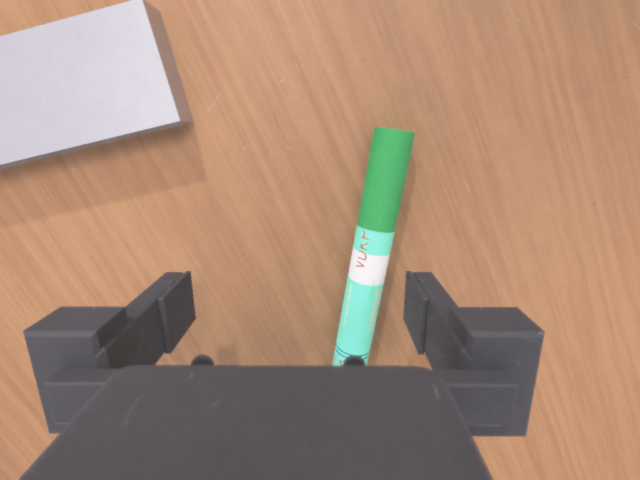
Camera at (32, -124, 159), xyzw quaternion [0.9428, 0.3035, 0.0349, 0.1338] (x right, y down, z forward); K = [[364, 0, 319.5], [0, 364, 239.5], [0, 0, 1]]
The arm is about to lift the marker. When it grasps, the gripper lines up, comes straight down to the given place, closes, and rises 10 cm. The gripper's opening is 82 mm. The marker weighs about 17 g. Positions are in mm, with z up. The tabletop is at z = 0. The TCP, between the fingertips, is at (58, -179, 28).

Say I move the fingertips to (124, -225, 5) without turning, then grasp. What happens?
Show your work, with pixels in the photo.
Open fingertips: (275, 414) and (438, 415)
Their height above the table: 5 mm
Way in: clear.
The fingers overlap it by 11 mm from their tips.
Width at the pads: 16 mm
Once gripped, the pads press on it head-on.
Weight: about 17 g
Center of mass: (363, 291), 67 mm horizontally from the middle of where it's gripped
The pads can hold that.
Answer: It's held firmly, and lifts cleanly.

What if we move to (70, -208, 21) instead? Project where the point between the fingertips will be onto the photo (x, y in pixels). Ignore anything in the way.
(284, 354)

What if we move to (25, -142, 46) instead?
(275, 171)

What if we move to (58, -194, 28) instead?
(276, 323)
